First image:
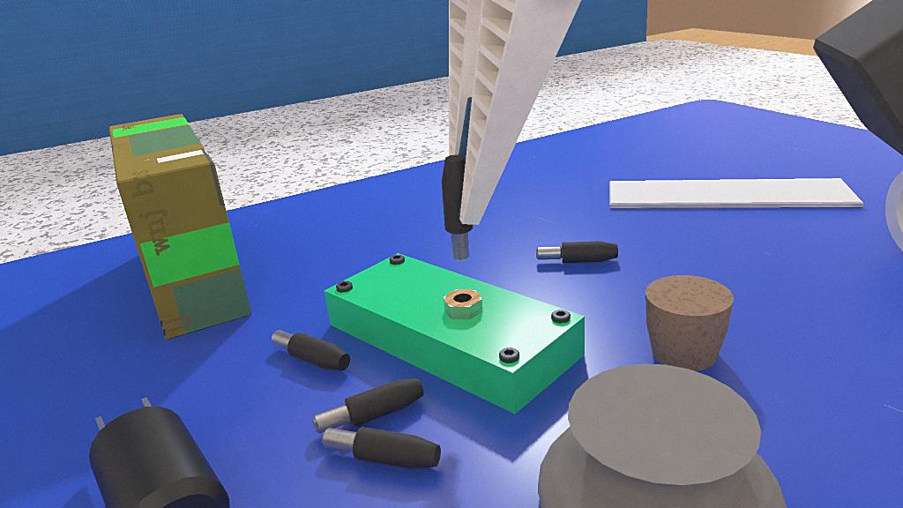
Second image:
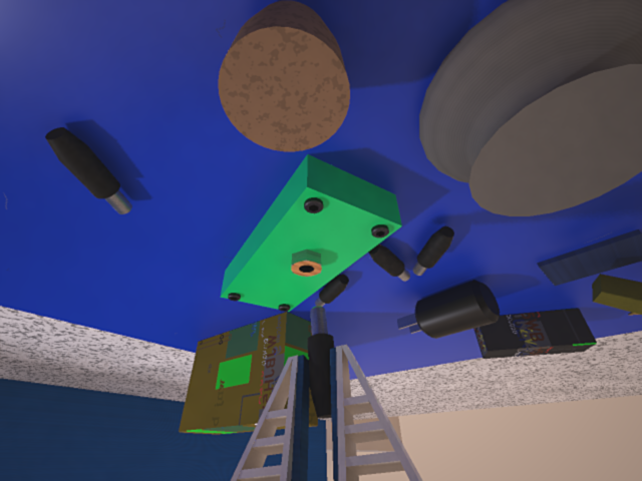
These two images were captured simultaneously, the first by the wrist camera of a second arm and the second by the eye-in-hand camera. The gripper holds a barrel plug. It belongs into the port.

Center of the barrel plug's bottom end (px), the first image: [460, 257]
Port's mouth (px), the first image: [462, 297]
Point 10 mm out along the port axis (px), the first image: [460, 271]
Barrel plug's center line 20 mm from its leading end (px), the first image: [457, 201]
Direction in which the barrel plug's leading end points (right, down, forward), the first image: [0.06, 0.87, 0.50]
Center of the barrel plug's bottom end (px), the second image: [317, 308]
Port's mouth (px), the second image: [306, 268]
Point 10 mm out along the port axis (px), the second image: [306, 292]
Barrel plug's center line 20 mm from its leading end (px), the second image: [322, 366]
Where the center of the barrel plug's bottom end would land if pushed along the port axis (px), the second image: [317, 266]
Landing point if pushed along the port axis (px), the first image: [464, 304]
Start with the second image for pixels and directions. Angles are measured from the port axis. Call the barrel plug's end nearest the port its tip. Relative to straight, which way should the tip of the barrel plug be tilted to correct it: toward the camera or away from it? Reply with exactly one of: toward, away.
toward
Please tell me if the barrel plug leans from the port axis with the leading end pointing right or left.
Left
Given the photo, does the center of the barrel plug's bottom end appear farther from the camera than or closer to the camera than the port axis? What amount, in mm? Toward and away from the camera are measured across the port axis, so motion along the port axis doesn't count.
1.7 mm closer
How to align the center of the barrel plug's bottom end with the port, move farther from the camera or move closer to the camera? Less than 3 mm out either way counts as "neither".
neither
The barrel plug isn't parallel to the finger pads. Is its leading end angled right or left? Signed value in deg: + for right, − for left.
0
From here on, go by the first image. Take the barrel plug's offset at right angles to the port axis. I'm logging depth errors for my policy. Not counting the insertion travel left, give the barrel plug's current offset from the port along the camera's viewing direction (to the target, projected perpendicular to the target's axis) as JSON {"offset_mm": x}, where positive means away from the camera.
{"offset_mm": -4.5}
